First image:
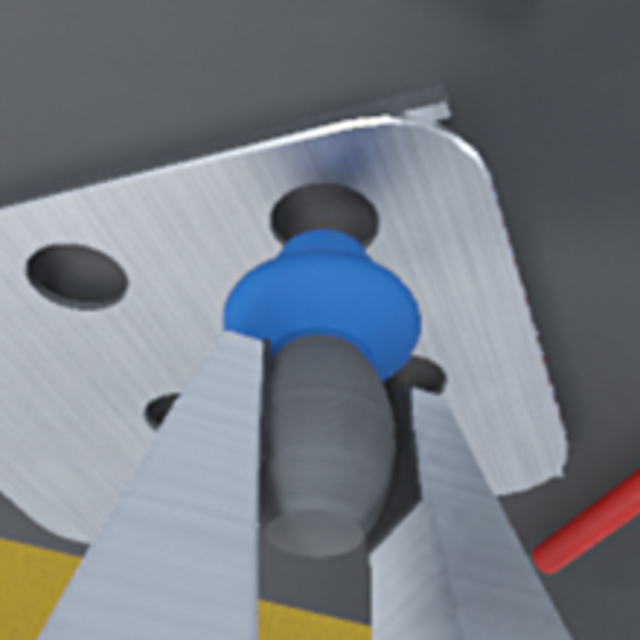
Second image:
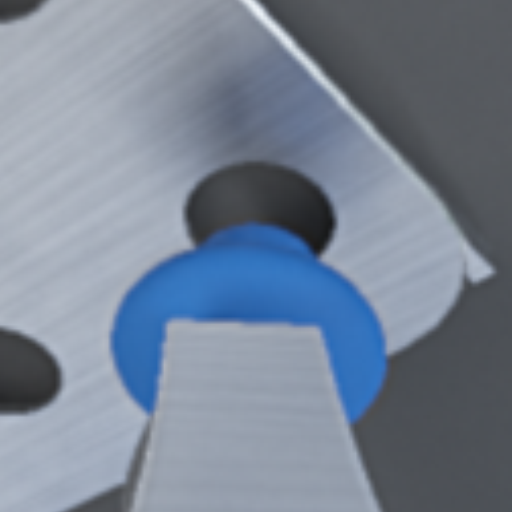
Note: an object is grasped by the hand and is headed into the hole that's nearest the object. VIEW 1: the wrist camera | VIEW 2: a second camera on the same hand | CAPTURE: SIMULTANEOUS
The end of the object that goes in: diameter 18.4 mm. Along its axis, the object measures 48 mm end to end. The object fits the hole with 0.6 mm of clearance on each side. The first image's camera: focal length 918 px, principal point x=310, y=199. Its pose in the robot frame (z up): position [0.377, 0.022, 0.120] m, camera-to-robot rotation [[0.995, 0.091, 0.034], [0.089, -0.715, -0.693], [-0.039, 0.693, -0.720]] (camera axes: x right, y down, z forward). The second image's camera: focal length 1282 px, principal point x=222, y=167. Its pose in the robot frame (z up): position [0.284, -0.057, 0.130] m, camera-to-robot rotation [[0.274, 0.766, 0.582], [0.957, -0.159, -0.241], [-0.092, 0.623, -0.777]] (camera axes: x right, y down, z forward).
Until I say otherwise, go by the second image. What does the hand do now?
It's lined up and straight, so slide it straight in.
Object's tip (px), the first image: x=323, y=260
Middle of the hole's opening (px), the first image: x=324, y=223
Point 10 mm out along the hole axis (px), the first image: x=322, y=266
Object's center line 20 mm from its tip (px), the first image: x=320, y=357
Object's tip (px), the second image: x=256, y=269
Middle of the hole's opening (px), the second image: x=259, y=221
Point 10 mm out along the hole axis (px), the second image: x=253, y=275
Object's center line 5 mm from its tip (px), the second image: x=253, y=298
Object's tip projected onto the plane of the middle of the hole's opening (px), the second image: x=261, y=222
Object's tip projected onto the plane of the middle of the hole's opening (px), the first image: x=325, y=223
